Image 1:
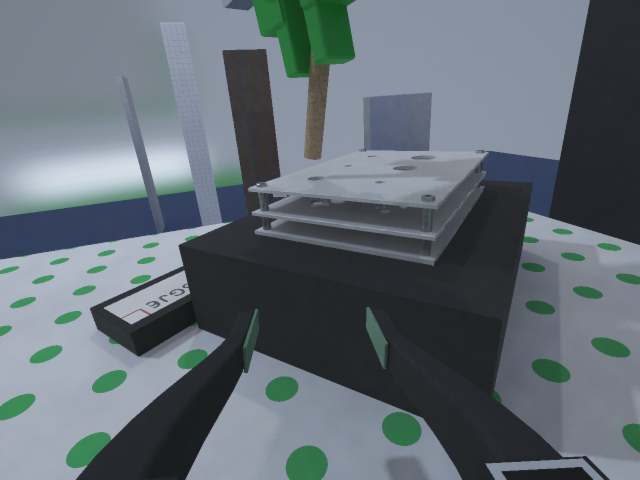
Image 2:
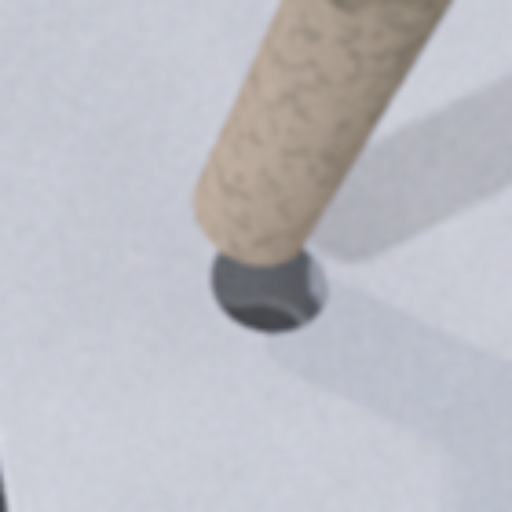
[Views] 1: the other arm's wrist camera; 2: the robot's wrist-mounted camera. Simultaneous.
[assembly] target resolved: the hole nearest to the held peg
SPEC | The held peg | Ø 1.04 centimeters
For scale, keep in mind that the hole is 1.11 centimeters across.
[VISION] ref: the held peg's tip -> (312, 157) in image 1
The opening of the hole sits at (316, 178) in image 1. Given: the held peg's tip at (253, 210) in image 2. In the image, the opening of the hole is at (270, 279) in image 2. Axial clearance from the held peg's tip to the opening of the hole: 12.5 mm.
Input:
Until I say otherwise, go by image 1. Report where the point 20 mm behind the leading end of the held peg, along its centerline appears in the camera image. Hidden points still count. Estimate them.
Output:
(315, 122)
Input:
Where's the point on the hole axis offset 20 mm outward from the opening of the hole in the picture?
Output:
(314, 144)
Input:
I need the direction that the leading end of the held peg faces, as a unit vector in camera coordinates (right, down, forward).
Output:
[-0.10, 0.86, 0.50]
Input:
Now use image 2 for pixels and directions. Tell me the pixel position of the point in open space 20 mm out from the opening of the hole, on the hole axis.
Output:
(287, 165)
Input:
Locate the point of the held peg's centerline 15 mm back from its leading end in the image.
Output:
(304, 113)
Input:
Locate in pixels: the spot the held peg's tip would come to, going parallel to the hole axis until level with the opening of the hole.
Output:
(245, 278)
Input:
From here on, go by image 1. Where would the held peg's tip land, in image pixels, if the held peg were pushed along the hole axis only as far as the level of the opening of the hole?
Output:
(314, 177)
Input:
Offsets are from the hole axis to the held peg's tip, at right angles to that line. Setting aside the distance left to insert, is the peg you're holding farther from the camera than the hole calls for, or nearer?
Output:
Farther
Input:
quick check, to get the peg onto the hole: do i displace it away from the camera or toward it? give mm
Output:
toward the camera, 1.7 mm
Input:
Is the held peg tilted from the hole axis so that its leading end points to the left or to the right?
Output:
Left
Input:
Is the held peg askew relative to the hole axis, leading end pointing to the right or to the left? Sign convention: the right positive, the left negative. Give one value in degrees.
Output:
-9
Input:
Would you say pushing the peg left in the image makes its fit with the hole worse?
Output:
Yes
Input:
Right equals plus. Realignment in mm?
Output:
1.6 mm
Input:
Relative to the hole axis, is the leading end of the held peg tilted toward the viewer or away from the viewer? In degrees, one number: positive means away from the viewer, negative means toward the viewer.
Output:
+8
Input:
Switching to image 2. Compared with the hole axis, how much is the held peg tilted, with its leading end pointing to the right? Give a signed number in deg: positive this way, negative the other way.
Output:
-12
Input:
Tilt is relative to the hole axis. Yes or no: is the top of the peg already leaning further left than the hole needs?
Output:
no
